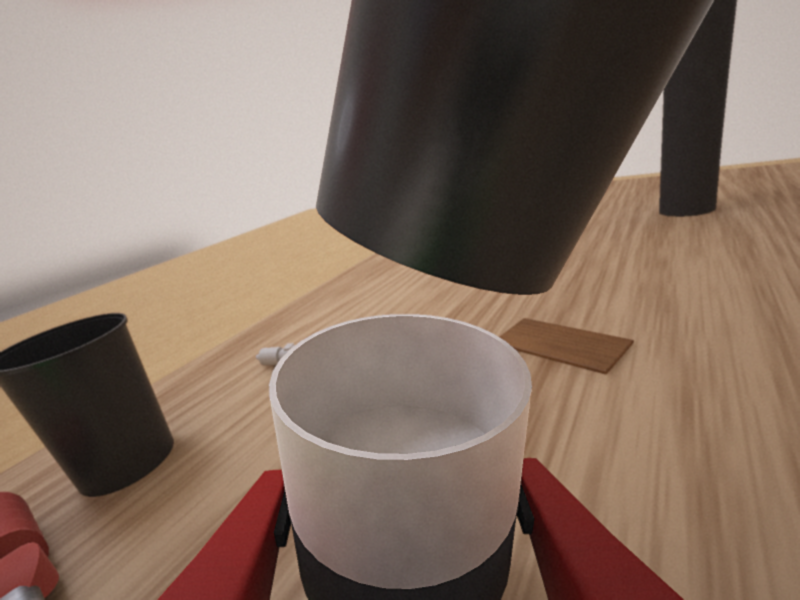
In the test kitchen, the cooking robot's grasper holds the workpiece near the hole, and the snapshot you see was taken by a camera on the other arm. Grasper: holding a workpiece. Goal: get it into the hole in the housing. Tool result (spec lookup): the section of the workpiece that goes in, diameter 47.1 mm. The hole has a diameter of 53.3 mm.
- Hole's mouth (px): [400, 366]
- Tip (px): [435, 236]
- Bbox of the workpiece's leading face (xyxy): [315, 194, 552, 294]
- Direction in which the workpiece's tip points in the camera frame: [-0.30, 0.87, 0.39]
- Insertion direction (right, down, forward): [0.02, 0.92, 0.39]
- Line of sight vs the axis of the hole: 58°
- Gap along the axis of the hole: 29.1 mm
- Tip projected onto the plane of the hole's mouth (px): [434, 365]
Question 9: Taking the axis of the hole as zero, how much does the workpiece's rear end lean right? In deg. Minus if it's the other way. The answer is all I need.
19
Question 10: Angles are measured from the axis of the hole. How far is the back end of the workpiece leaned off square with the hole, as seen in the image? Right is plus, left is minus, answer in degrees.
19°
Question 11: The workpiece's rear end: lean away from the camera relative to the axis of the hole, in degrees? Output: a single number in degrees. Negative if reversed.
-1
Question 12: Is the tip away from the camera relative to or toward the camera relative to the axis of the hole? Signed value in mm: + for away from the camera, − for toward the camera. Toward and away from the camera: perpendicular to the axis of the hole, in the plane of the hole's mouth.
0.4
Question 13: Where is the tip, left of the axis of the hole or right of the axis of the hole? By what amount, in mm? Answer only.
Right, 7.6 mm
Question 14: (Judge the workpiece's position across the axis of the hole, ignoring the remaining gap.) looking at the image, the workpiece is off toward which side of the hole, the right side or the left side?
the right side
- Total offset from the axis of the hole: 7.6 mm
